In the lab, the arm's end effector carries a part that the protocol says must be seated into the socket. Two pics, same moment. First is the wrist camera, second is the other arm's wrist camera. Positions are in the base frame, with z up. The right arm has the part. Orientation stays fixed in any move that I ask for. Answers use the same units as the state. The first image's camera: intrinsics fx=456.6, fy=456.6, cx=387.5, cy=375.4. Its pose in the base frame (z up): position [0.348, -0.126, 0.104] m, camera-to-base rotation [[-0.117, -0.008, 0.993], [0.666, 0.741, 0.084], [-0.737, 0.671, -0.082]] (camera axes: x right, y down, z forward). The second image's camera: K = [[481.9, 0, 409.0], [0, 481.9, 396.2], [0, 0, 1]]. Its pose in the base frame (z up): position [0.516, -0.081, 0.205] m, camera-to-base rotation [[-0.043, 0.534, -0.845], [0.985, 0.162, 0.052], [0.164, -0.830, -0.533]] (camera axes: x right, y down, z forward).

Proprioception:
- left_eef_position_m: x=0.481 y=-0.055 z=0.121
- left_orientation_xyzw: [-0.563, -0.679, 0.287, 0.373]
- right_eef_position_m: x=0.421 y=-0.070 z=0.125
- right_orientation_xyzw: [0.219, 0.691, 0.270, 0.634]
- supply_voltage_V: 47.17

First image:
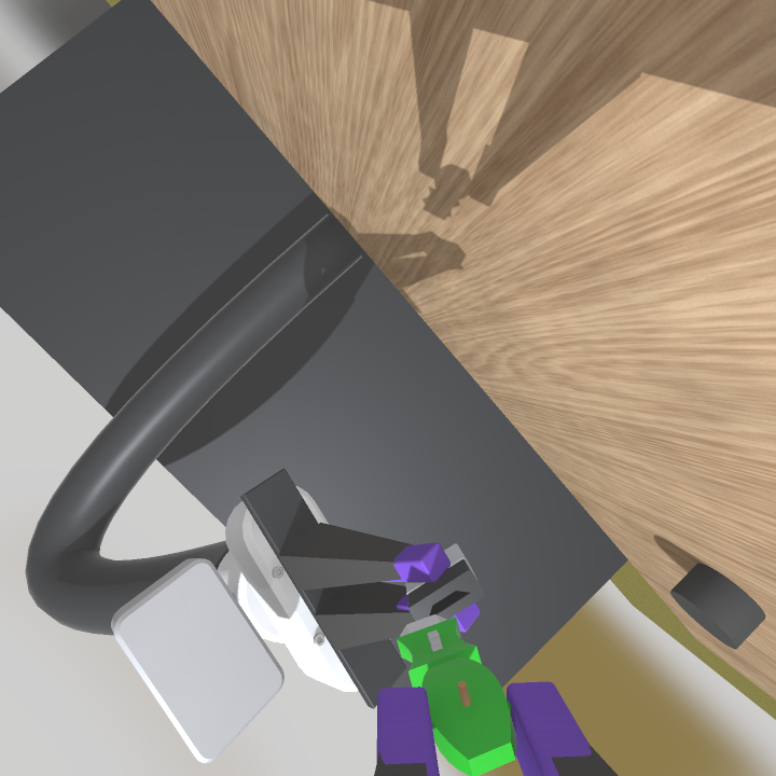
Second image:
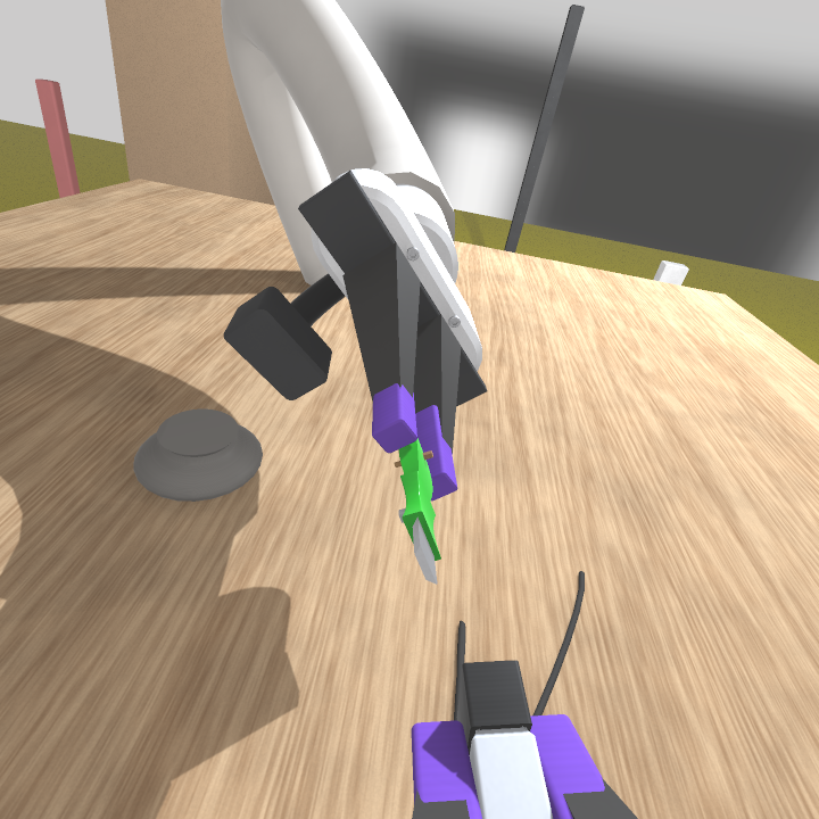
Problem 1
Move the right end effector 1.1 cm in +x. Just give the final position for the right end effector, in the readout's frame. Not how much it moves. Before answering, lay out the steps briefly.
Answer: Now at x=0.421 y=-0.070 z=0.125
Move by x=0.011 y=0.000 z=0.000
x: 0.421 + 0.011 = 0.432
y: -0.070 + 0.000 = -0.070
z: 0.125 + 0.000 = 0.125
Answer: x=0.432 y=-0.070 z=0.125
